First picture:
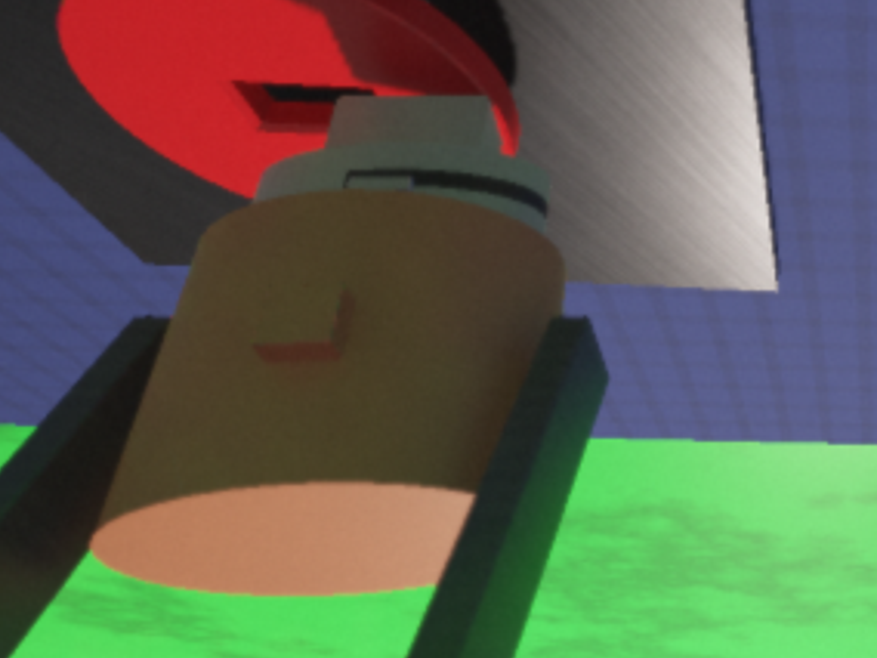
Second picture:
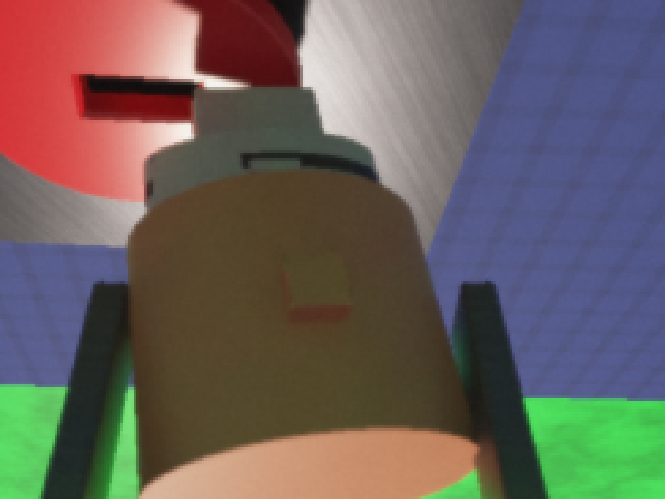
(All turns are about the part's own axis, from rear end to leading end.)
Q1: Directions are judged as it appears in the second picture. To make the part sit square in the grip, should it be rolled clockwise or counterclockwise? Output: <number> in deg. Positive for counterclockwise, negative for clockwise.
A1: 8
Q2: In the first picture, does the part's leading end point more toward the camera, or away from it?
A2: away
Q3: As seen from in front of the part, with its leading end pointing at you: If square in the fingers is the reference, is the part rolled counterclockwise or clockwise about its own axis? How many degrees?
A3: counterclockwise, 8°
